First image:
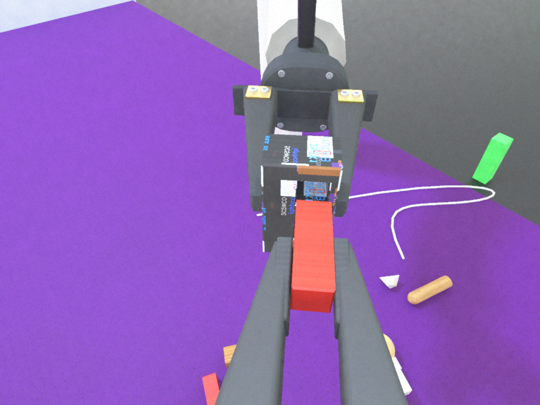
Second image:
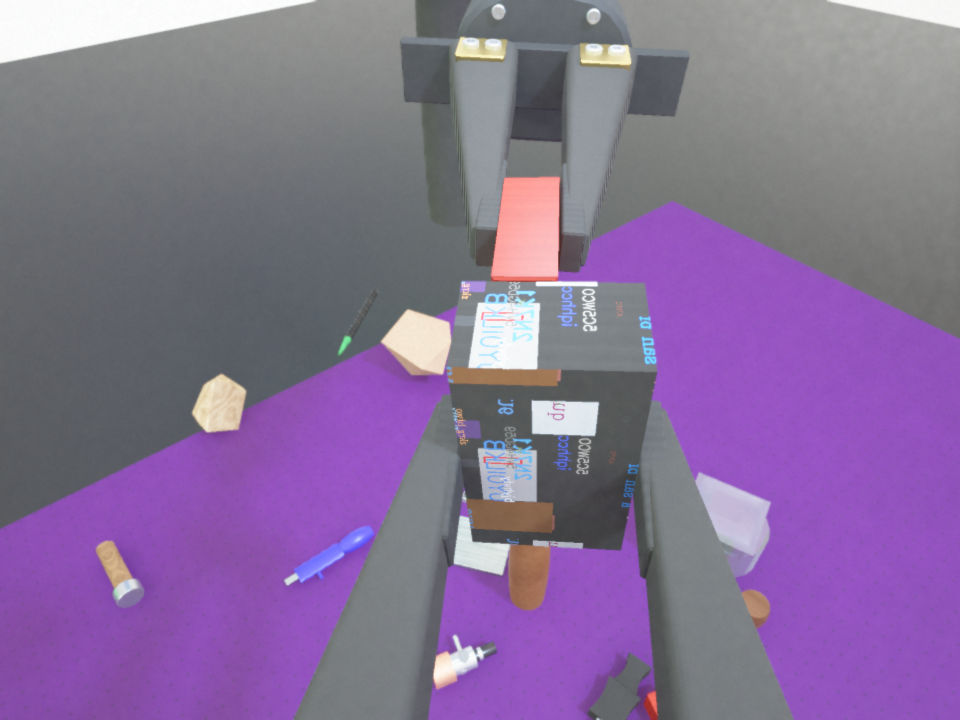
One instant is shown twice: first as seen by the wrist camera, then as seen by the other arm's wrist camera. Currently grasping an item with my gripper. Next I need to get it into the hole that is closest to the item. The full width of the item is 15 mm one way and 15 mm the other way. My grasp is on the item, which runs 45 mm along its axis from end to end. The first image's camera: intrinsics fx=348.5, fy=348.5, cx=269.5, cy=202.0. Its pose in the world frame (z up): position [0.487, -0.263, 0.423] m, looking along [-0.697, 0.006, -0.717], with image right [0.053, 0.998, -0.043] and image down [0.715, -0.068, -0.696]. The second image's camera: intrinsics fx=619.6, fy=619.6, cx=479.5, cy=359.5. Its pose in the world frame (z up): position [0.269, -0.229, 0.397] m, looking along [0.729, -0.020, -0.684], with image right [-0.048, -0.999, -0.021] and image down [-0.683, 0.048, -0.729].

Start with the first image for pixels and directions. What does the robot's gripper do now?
It's lined up and straight, so guide it straight in.
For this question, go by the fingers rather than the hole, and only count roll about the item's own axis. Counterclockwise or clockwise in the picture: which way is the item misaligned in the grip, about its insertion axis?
clockwise
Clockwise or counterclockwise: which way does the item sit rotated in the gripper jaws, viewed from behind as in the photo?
Clockwise
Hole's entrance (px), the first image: [312, 194]
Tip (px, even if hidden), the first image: [312, 212]
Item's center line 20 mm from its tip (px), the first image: [312, 246]
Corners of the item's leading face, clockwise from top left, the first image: [298, 199], [329, 202], [326, 223], [296, 221]
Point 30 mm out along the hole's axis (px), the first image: [312, 243]
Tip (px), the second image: [524, 303]
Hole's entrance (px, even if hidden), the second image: [522, 337]
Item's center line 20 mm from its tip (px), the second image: [528, 252]
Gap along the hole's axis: 11.5 mm
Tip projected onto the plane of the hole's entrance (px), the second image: [522, 337]
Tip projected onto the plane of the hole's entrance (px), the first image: [312, 194]
